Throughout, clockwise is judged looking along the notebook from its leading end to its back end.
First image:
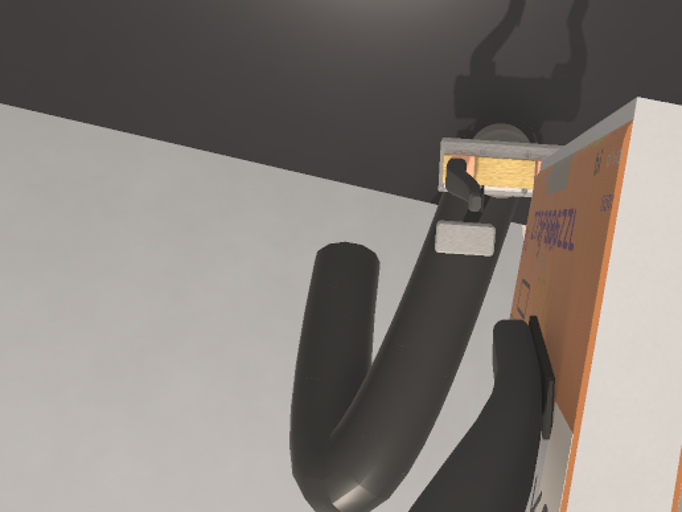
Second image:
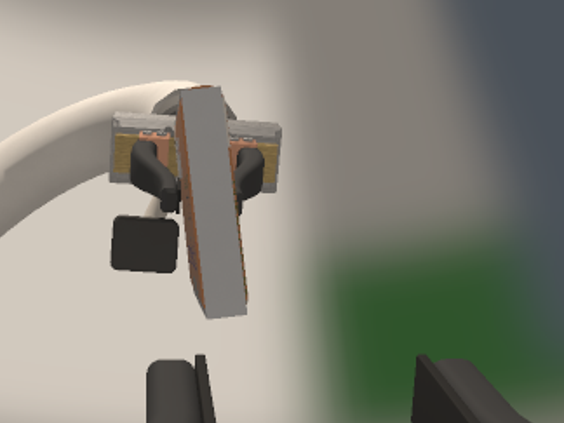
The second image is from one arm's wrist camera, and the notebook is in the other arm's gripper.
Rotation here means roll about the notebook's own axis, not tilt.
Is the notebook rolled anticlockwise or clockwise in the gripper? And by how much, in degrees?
10° anticlockwise
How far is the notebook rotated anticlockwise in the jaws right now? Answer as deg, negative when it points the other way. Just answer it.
10
